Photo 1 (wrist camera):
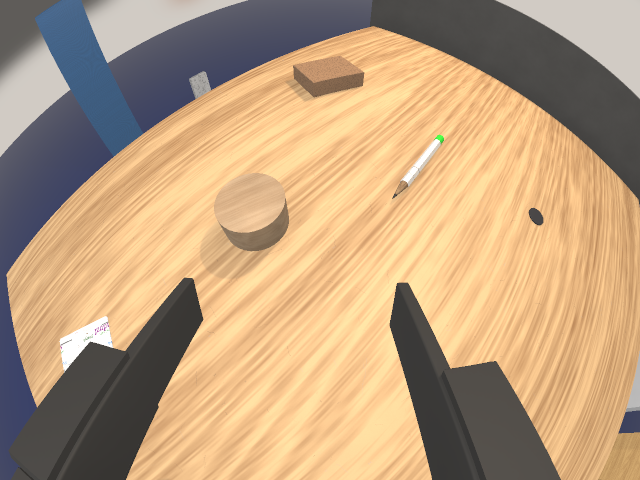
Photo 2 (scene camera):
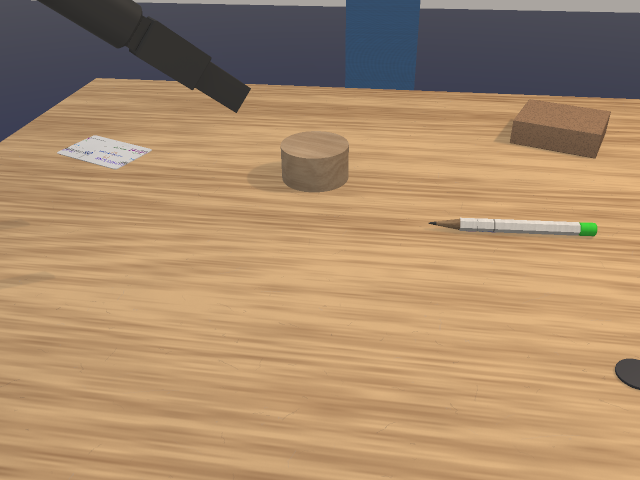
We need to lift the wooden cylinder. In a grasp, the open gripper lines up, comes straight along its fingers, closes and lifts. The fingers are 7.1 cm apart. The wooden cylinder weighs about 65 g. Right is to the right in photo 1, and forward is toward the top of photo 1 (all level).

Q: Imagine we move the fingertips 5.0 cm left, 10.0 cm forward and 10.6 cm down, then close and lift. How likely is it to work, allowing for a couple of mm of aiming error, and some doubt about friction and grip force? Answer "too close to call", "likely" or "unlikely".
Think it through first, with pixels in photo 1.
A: Open fingertips: (214, 222) and (291, 222)
Their height above the table: 2.0 cm
Way in: clear.
The fingers overlap it by 2.3 cm from their tips.
Width at the pads: 6.1 cm
Once gripped, the pads press on it about 15° from head-on.
Weight: about 65 g
Center of mass: (252, 211)
The pads can hold that.
Answer: likely

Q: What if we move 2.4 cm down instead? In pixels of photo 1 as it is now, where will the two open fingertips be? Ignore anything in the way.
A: (219, 314) and (379, 319)

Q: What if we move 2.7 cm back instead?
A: (190, 372) and (397, 382)

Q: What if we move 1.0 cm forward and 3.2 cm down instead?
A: (227, 298) and (374, 301)

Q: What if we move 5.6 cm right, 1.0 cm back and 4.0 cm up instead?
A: (376, 303) and (592, 284)

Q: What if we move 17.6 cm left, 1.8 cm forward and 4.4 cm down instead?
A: (47, 273) and (98, 281)

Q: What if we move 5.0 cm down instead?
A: (236, 325) and (369, 328)

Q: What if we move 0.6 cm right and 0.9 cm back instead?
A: (211, 326) and (412, 330)

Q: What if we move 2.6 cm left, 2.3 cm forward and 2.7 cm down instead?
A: (182, 269) and (320, 274)
